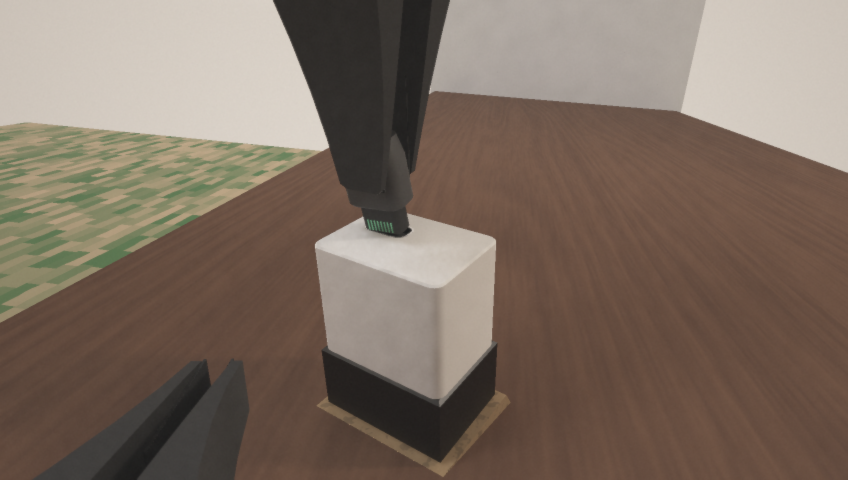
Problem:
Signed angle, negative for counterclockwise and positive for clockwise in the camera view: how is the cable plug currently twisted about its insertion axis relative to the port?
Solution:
-6°
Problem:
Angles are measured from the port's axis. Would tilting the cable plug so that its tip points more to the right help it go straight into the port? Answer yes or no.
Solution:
no
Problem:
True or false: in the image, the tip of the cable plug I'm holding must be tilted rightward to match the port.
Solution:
False
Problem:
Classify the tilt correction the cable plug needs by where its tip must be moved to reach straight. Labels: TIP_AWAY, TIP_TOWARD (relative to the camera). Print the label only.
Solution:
TIP_TOWARD
